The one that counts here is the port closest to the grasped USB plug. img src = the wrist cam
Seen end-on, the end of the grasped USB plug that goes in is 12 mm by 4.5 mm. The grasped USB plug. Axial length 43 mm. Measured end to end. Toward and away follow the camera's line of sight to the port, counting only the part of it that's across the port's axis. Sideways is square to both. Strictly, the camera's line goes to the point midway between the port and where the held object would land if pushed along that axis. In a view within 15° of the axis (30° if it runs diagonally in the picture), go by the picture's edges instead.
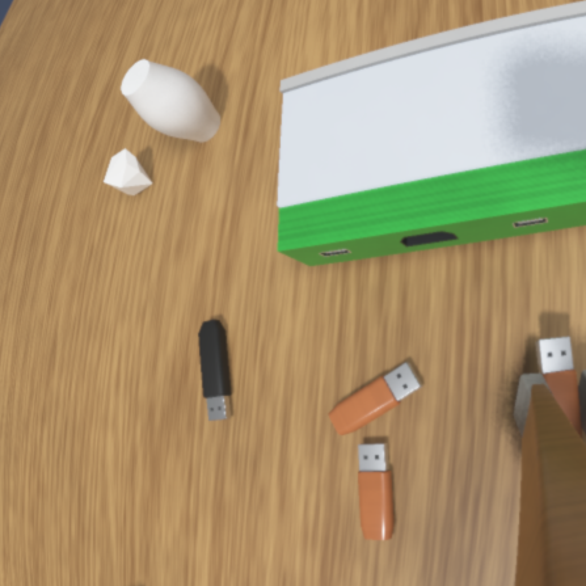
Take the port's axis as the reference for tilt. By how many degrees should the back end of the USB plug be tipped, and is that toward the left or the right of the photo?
2°, toward the left.
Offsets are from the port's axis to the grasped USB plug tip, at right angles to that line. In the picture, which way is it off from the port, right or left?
right
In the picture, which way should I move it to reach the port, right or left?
left
